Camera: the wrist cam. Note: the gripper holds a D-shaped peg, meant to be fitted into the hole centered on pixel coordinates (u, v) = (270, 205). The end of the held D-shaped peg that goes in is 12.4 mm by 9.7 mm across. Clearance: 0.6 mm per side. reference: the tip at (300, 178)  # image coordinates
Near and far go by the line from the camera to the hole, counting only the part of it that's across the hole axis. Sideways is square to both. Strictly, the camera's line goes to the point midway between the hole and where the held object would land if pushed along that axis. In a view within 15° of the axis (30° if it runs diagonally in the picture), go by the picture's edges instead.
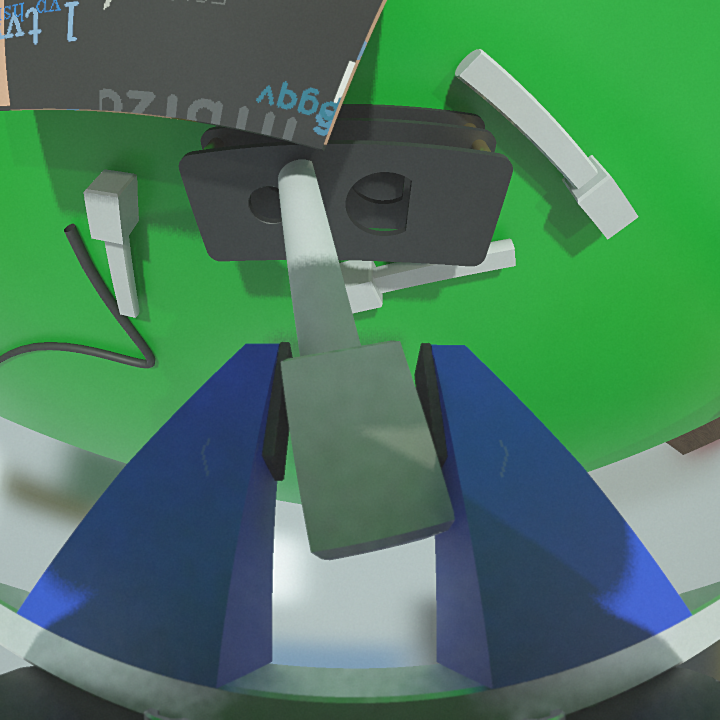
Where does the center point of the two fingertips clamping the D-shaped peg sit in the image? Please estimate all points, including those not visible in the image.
(355, 358)
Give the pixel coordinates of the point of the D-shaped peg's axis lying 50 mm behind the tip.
(328, 314)
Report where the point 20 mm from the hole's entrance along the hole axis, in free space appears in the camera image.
(255, 248)
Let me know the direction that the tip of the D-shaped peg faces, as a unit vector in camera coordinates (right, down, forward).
[-0.21, -0.83, 0.51]
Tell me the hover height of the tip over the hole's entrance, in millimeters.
1.0 mm
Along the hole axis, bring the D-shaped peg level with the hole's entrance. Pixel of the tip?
(300, 176)
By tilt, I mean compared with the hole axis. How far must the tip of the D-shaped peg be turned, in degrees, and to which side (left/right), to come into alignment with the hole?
13 degrees, right
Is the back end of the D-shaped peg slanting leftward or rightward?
It slants rightward.
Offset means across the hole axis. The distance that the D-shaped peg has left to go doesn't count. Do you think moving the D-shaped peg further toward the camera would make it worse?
Yes
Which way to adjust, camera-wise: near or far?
Far.
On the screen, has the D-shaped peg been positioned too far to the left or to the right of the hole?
It has been positioned too far to the right.
